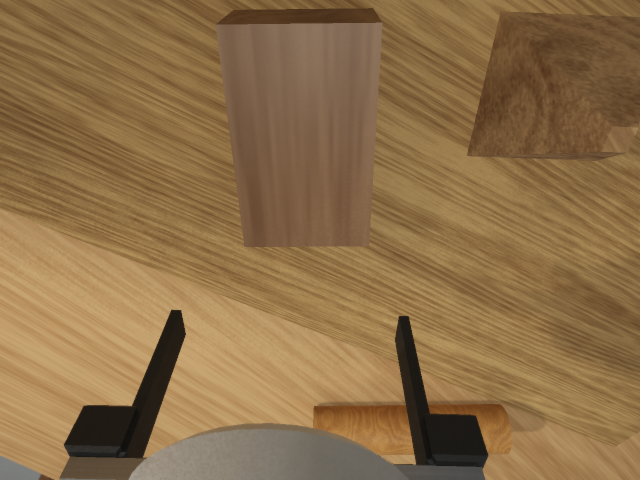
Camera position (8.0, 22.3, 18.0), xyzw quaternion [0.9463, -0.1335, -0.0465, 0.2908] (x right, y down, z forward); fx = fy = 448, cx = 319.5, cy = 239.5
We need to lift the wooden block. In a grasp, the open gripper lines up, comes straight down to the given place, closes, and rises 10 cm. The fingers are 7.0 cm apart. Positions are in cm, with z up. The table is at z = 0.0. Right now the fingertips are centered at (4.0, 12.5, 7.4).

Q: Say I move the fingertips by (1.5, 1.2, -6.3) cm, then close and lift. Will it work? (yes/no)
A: yes

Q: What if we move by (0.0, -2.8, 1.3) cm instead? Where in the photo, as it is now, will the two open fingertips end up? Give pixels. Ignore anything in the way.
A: (210, 405) and (416, 410)

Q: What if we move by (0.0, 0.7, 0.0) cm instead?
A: (175, 306) and (392, 312)

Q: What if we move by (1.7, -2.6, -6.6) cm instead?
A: (277, 251) and (424, 256)

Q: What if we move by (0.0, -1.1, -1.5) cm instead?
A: (208, 311) and (396, 316)

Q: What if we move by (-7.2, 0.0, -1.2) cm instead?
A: (19, 335) and (204, 340)

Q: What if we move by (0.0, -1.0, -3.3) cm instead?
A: (216, 279) and (390, 284)

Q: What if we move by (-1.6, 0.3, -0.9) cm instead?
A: (143, 304) and (344, 310)
